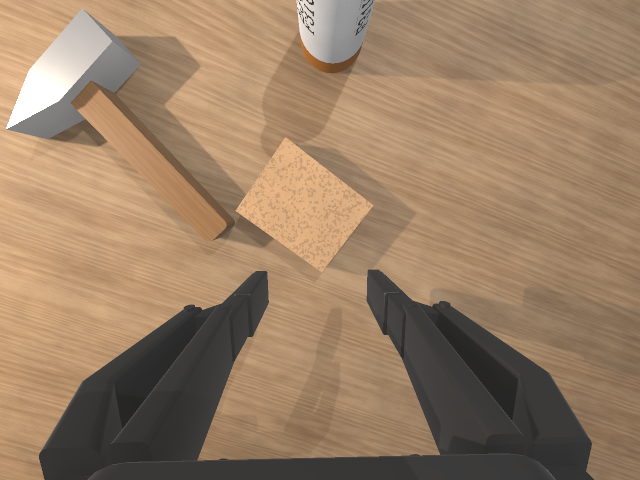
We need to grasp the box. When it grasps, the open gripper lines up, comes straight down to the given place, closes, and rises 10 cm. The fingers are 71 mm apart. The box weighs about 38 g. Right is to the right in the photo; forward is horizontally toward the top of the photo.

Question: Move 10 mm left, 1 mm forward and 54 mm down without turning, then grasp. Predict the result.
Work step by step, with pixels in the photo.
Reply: Open fingertips: (269, 265) and (343, 264)
Their height above the table: 14 mm
Way in: clear.
The fingers overlap it by 6 mm from their tips.
They meet a corner or a slope.
That's too steep for friction to hold.
Answer: It slips out as the fingers close.

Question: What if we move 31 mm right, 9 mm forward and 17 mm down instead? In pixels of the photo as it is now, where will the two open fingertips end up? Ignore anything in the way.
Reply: (311, 268) and (401, 266)
